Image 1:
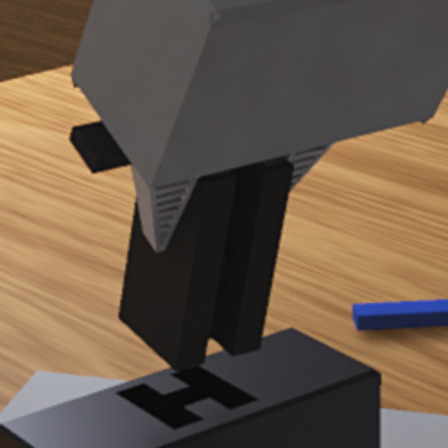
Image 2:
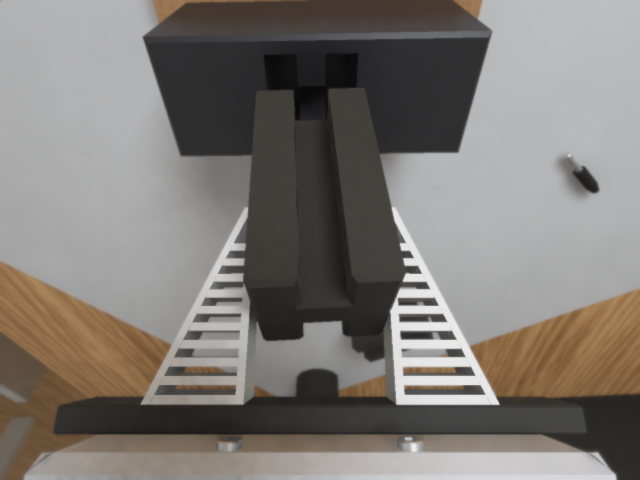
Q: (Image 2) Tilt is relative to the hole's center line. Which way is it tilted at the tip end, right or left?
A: left
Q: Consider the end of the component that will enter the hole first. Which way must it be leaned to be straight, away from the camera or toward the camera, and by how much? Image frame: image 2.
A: Away from the camera, 11°
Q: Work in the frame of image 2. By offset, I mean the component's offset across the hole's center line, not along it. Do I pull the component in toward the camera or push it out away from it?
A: Pull it in toward the camera, 1.6 mm.
